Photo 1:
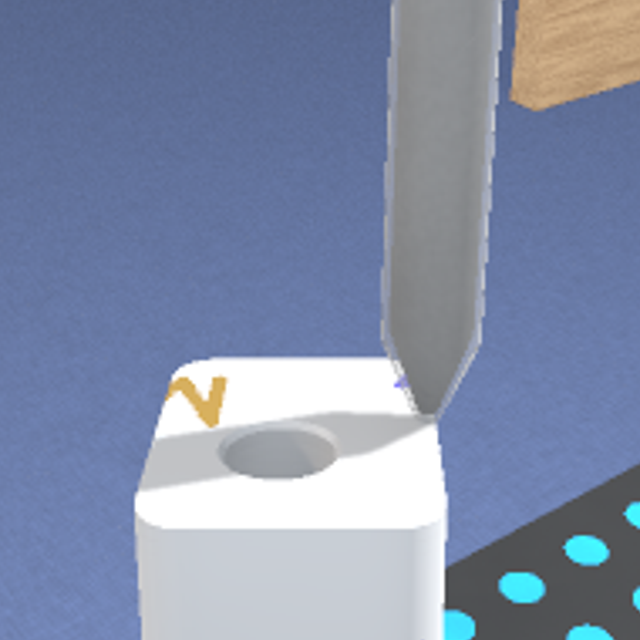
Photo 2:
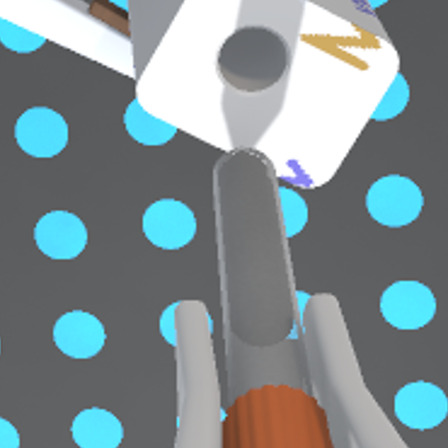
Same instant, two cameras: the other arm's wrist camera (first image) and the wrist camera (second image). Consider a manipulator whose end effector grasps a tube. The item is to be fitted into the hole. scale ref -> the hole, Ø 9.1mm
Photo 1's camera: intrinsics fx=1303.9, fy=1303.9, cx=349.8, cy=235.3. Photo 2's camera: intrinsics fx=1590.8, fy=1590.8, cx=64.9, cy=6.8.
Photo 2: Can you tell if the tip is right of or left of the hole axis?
left
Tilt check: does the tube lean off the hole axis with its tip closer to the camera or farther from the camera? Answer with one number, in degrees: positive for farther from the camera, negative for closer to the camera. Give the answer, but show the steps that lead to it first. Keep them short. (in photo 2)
If it were straight, the tube would be seen about 24° from end-on
It's seen about 24° from end-on
Its back end leans 24 - 24 = 0°
Final answer: 0
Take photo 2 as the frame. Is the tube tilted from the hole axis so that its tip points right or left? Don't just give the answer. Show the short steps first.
Tip at (241, 154)
50 mm back along its center line: (264, 343)
If it were straight, that would be at (289, 345)
The difference has a component of 22.9 px left
At about 9.54 px/mm, that's 22.9 / 9.54 = 2.4 mm
Its back end leans asin(2.4 / 50) = 3° that way, so its tip points right
Final answer: right
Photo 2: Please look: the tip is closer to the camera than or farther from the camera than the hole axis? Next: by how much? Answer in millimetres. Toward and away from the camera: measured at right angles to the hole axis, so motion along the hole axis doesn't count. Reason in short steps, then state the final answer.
Photo 2: tip at (241, 154), hole at (253, 61)
Photo 1: tip at (427, 417), hole at (280, 449)
Let g be the gap along the axis, d the offset away from photo 2's camera, and s the offset to the right in photo 2
s ≈ -4.8 mm
In photo 2 it looks 11.5 mm out along the axis: 0.36 g + 0.93 d + 0.03 s = 11.5
In photo 1 it looks 2.3 mm out along the axis: 0.88 g + 0.31 d + 0.36 s = 2.3
Solving: g = 0.2 mm, d = 12.4 mm
Final answer: farther, 12.4 mm
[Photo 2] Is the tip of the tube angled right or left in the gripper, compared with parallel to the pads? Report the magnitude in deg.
right, 3°
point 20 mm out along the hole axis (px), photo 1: (275, 216)
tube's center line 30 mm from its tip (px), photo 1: (443, 75)
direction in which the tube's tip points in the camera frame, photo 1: [-0.02, 0.93, 0.37]
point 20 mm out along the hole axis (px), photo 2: (270, 118)
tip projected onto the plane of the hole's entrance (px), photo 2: (241, 153)
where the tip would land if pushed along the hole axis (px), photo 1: (427, 419)
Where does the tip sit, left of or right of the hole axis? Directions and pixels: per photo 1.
right
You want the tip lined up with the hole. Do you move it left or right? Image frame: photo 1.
left
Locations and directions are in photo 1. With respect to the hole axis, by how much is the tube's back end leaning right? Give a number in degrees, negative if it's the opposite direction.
1
